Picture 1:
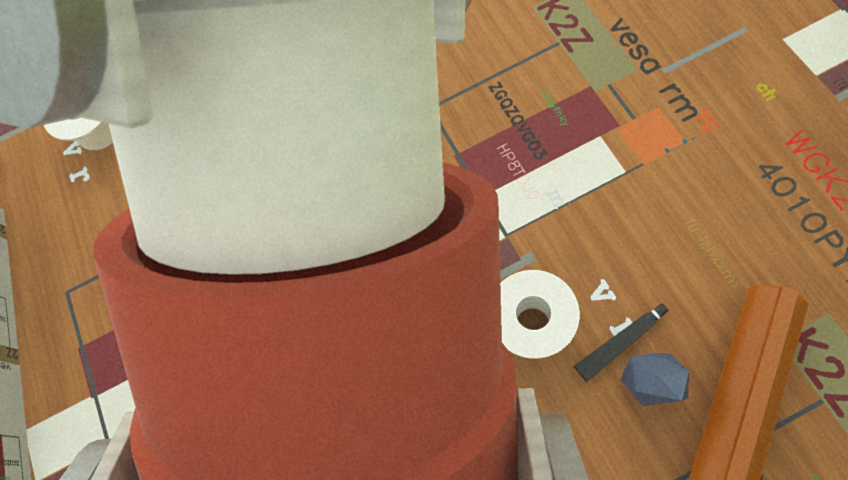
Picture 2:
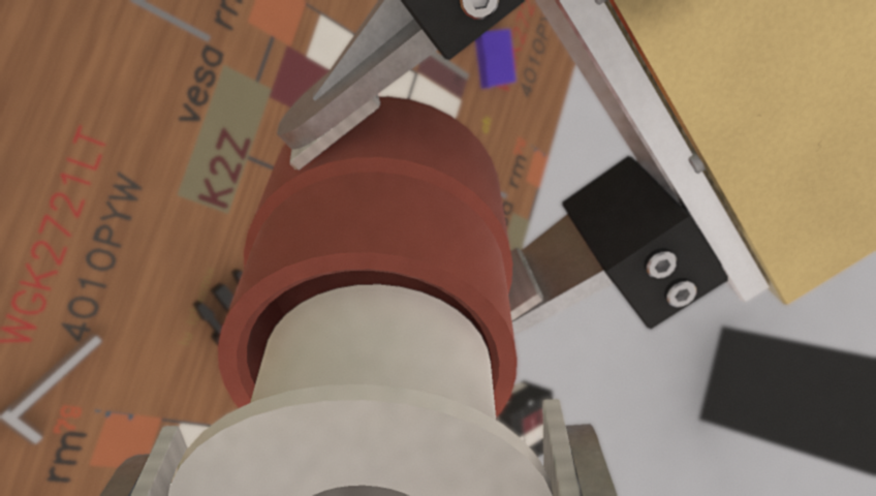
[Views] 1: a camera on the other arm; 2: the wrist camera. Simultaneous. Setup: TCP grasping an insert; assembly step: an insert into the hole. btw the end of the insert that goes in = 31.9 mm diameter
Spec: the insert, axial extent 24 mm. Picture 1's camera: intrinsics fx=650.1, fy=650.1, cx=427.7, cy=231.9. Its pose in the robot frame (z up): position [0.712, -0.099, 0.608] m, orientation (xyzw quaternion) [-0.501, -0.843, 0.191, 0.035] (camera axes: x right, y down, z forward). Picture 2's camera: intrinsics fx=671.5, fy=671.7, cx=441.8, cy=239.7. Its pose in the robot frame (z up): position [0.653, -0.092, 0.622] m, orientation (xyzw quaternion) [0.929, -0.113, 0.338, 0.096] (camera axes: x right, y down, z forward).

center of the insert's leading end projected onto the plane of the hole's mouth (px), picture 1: (296, 210)
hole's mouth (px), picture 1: (304, 206)
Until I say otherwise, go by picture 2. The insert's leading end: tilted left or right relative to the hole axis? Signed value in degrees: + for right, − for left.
0
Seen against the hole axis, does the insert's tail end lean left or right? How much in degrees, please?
0 deg
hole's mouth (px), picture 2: (369, 372)
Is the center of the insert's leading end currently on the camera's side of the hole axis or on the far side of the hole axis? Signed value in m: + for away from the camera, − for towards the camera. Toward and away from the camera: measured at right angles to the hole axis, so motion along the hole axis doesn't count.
-0.0003
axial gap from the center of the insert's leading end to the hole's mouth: 0.0002 m
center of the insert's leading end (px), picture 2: (378, 372)
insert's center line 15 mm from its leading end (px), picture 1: (275, 66)
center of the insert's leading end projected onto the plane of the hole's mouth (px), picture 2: (378, 371)
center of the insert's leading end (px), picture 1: (296, 209)
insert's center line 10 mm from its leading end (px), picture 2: (373, 429)
